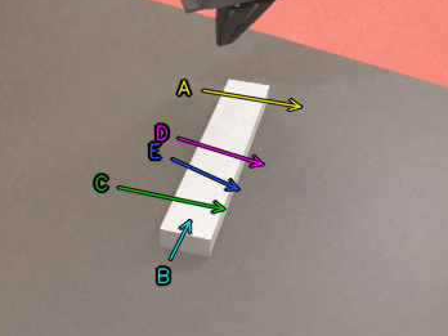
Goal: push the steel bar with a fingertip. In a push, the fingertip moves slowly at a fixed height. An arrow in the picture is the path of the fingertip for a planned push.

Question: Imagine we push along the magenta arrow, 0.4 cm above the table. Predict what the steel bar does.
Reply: It slides, and turns clockwise by about 35° (seen from above).
